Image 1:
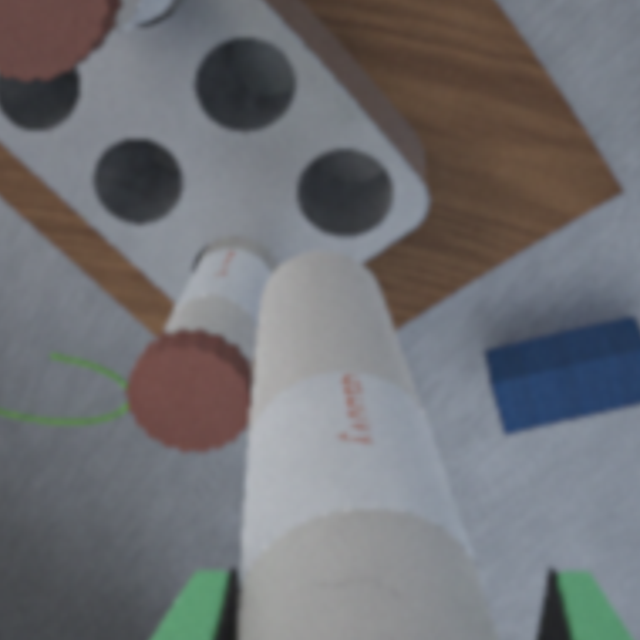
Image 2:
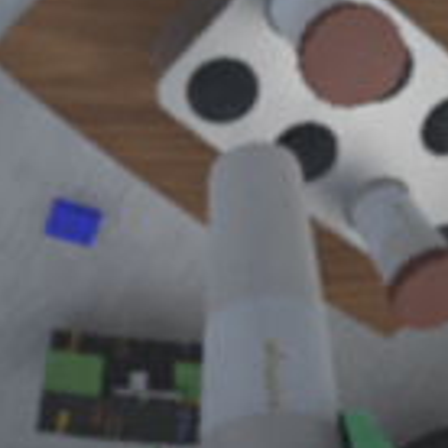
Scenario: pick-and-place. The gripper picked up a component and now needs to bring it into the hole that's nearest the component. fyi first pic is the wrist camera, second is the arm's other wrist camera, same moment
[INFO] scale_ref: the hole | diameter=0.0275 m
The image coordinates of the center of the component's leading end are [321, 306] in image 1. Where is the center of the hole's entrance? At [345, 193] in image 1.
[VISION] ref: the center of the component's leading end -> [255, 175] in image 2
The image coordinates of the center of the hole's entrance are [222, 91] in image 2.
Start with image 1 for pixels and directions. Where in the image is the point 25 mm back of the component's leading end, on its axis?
[327, 354]
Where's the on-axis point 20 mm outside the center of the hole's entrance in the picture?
[340, 218]
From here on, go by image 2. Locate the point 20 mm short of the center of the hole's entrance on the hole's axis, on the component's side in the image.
[229, 110]
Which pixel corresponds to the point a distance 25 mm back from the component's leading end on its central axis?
[259, 232]
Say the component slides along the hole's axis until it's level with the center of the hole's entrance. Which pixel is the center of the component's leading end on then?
[225, 89]
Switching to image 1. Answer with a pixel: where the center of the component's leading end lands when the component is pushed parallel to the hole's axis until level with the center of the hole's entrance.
[341, 194]
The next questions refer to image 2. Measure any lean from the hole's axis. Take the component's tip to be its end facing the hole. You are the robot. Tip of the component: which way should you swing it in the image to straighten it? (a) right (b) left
b
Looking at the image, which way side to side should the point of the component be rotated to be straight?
Left
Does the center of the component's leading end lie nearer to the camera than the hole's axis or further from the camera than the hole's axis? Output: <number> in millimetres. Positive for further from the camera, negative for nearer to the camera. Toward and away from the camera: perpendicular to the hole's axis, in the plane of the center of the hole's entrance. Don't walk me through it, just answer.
-0.1
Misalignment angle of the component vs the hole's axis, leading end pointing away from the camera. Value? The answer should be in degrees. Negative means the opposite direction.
-7
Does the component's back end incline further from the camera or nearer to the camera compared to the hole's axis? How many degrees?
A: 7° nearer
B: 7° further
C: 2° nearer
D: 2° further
B
